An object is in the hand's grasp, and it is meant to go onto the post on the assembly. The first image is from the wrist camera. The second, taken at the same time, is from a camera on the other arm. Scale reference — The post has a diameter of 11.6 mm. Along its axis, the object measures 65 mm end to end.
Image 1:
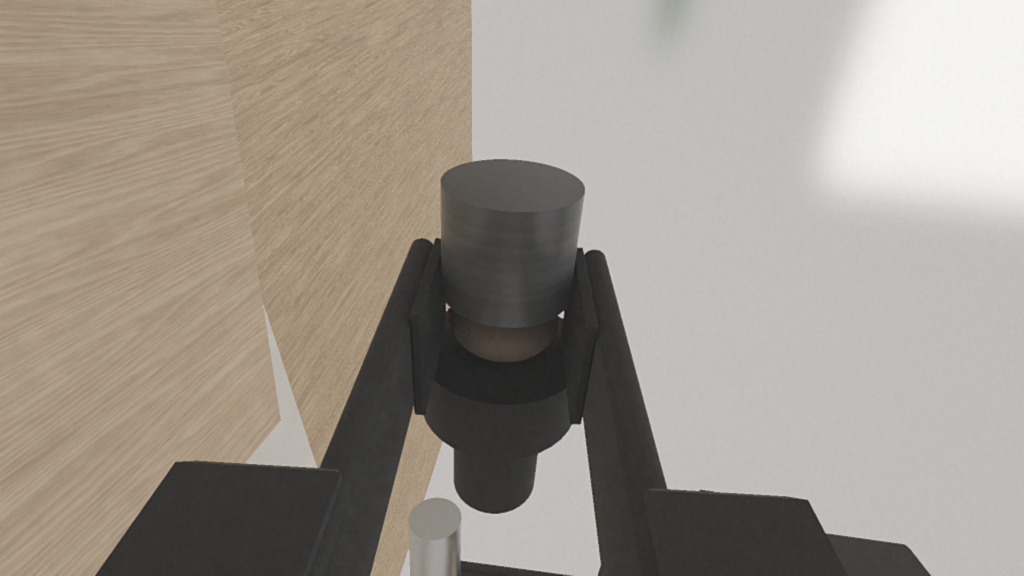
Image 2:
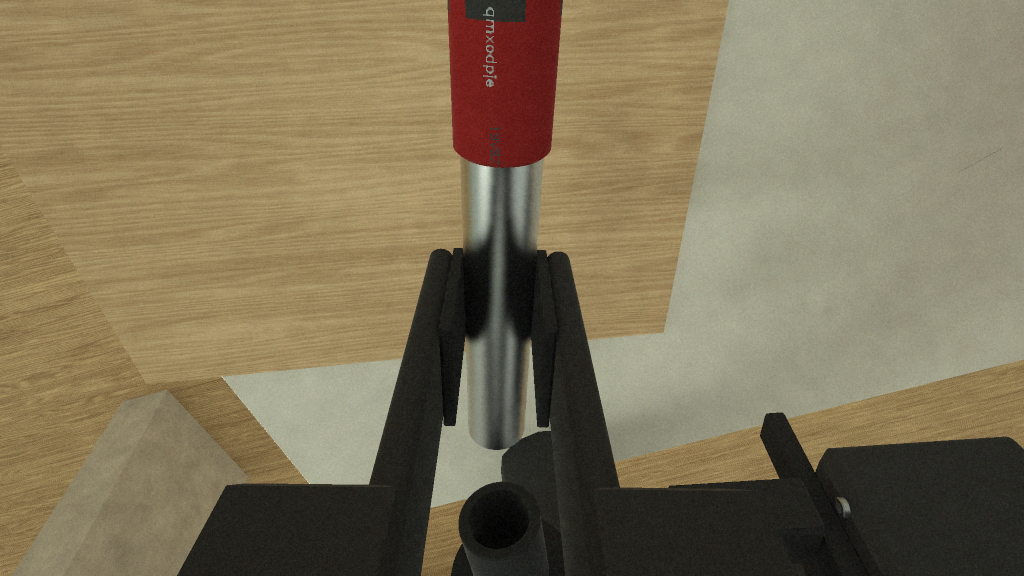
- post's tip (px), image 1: (435, 517)
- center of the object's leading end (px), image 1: (494, 478)
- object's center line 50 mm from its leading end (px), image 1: (507, 271)
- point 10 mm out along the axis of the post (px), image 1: (434, 482)
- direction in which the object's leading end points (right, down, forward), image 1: [-0.06, 0.85, 0.53]
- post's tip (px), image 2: (496, 426)
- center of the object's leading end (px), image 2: (499, 518)
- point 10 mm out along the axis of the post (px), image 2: (495, 455)
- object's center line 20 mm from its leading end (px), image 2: (510, 565)
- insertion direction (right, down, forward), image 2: [0.03, -0.80, -0.60]
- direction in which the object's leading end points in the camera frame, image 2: [-0.12, -0.80, -0.59]
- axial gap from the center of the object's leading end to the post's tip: 13.1 mm
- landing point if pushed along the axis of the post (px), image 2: (500, 480)
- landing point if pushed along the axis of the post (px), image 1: (491, 524)
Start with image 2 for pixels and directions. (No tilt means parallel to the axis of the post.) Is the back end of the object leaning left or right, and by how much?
Right, 9°
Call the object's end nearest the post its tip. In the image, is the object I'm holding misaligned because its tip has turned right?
No
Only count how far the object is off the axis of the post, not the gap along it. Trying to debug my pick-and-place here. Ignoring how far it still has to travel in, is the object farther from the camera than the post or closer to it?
Closer
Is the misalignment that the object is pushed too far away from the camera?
No
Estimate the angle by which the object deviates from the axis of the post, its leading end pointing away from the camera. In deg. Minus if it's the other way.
1
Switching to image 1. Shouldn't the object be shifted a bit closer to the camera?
No
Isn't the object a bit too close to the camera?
Yes
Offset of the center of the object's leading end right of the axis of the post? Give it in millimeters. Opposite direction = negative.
12.4
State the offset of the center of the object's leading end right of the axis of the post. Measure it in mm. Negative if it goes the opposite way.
12.4
